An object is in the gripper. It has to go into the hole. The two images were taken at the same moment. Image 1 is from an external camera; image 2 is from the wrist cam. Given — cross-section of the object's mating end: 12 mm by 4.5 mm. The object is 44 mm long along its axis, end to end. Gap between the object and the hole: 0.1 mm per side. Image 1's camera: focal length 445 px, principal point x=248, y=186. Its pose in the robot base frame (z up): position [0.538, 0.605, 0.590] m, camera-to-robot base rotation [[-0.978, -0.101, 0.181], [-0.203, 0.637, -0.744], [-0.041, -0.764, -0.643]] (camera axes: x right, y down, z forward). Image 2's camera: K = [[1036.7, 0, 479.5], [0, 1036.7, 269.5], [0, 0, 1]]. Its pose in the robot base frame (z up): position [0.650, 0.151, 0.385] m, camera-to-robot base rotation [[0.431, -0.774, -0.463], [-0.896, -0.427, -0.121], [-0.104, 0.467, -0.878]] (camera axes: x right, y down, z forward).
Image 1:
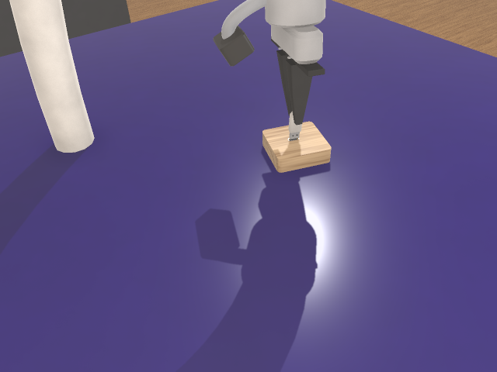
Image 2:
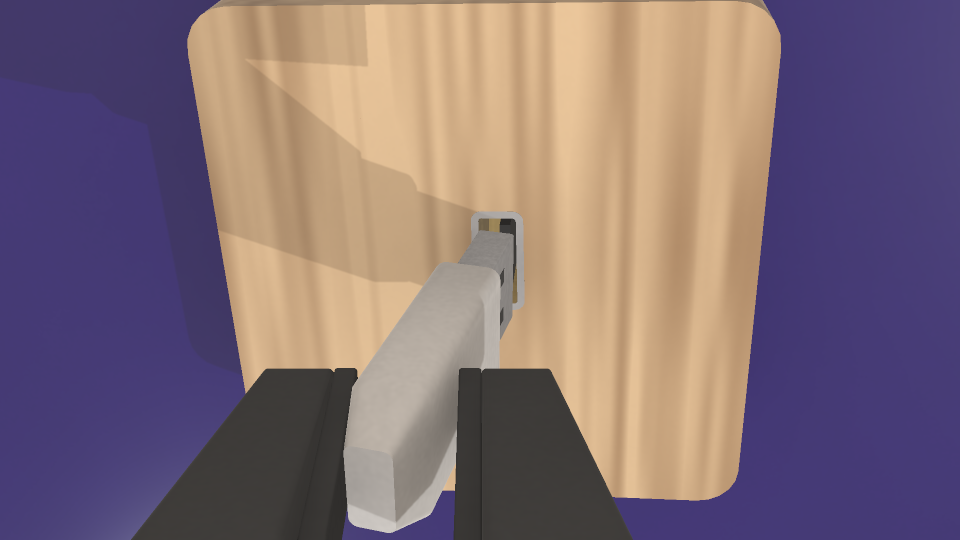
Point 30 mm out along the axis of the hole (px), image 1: x=294, y=118
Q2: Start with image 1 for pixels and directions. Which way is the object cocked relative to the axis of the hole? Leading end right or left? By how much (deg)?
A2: Left, 3 degrees
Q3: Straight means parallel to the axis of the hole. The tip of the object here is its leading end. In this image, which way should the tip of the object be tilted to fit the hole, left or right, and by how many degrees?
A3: Right, 3 degrees
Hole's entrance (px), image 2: x=498, y=261
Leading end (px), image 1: x=294, y=137
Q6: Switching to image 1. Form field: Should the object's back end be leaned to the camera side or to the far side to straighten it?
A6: The back end should be leaned 10° to the far side.
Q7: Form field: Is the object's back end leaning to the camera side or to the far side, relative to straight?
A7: The back end leans 10° to the camera side.
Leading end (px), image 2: x=496, y=274
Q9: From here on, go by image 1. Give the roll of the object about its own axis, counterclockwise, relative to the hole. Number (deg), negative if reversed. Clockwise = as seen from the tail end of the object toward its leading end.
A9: -2
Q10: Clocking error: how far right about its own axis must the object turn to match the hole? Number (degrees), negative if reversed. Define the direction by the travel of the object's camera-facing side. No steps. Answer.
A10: 2
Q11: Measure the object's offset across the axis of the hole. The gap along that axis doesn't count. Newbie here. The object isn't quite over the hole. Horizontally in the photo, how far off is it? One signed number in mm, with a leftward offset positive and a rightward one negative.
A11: -0.7 mm
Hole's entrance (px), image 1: x=293, y=138
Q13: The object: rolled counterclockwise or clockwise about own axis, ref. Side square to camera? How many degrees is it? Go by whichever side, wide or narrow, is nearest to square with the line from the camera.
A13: Hard to tell from this view: probably between 7 degrees clockwise and 37 degrees counterclockwise. I'd look again from closer, or from another side.
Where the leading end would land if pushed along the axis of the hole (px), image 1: x=294, y=138
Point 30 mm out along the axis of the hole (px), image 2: x=472, y=396
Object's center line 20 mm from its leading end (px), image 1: x=295, y=125
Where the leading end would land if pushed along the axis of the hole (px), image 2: x=497, y=266
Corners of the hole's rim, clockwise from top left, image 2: x=478, y=218, x=515, y=218, x=517, y=303, x=481, y=302
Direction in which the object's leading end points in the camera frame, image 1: [0.00, 0.64, 0.77]
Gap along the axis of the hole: 2.1 mm
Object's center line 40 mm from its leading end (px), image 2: x=384, y=466
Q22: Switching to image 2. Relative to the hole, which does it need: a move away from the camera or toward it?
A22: toward
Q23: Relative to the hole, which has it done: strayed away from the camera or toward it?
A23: away
